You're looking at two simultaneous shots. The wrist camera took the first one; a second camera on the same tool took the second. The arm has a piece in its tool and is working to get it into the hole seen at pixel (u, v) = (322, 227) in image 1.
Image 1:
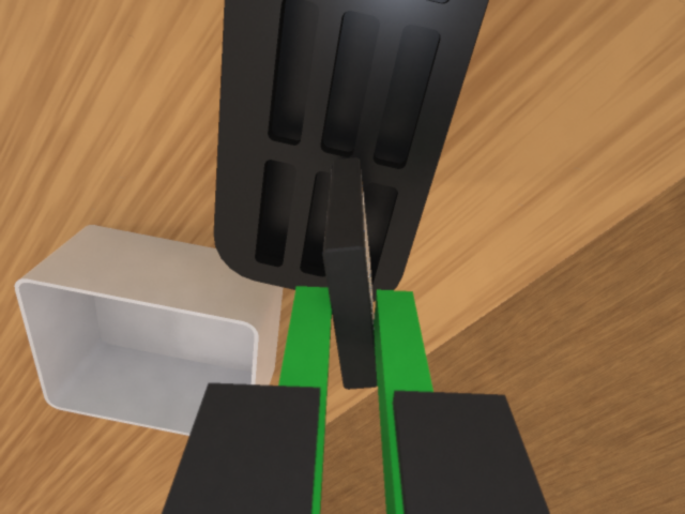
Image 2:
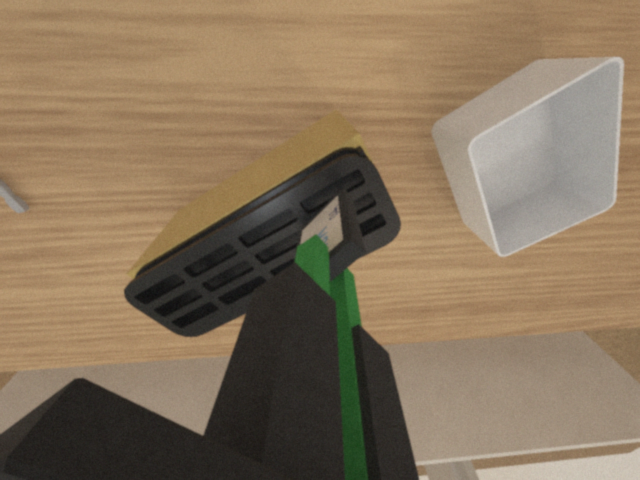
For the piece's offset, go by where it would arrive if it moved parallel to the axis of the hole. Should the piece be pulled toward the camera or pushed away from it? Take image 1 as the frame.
pushed

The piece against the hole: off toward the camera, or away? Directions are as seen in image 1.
toward the camera

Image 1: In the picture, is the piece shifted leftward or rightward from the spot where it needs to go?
It's shifted rightward.

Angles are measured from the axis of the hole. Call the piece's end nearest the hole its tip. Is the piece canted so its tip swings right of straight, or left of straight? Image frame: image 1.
Left

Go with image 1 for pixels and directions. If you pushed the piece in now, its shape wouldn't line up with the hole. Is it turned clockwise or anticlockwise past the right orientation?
It's turned anticlockwise past it.

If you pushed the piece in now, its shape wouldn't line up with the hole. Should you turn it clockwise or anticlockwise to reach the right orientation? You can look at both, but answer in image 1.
Turn it clockwise.

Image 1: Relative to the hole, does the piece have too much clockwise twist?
No.

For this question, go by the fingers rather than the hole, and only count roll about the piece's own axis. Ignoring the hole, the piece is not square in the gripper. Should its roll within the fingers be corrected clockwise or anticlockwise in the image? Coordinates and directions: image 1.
Clockwise

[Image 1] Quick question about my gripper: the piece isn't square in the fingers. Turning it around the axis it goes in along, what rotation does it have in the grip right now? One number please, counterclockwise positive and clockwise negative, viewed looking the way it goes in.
9.0°

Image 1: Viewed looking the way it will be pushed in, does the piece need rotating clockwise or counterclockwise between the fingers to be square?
clockwise

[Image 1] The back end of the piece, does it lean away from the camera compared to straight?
No

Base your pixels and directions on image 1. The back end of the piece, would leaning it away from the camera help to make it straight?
Yes

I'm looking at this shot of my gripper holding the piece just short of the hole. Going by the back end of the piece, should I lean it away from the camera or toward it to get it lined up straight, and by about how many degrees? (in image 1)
Away from the camera, 3.2°
